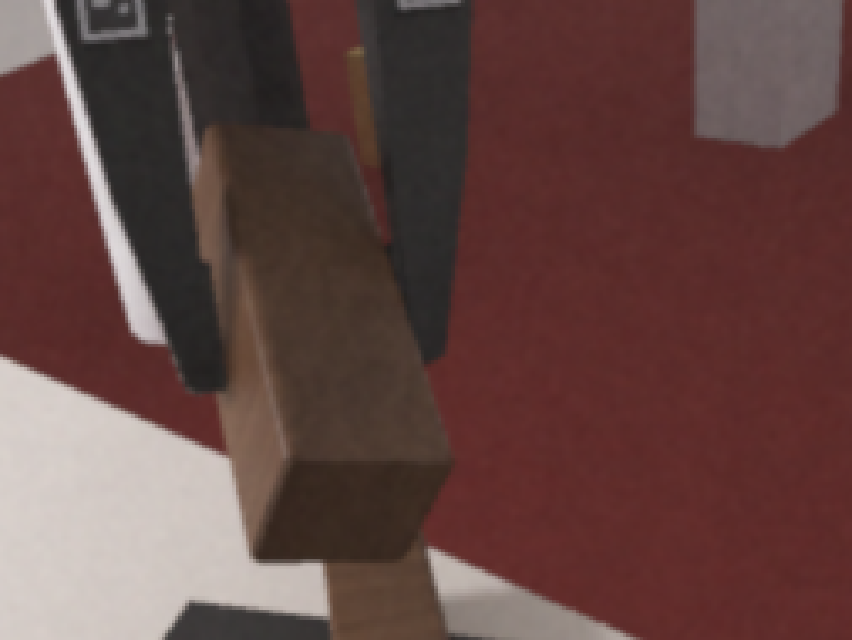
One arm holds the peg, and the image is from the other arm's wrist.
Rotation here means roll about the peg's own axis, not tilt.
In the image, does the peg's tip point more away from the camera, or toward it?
toward
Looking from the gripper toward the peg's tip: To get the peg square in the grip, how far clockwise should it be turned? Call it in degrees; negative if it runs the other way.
+14
